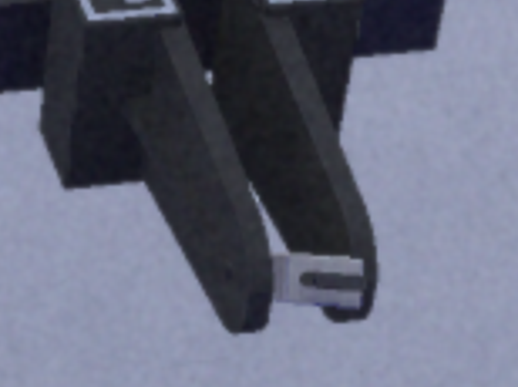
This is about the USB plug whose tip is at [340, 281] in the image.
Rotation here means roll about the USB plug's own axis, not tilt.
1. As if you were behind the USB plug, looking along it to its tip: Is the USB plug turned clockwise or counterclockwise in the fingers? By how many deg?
Counterclockwise, 11°

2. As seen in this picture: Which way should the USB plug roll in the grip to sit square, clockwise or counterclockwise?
Counterclockwise

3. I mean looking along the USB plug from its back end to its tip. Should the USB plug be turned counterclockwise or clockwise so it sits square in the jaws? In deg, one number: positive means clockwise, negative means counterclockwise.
11
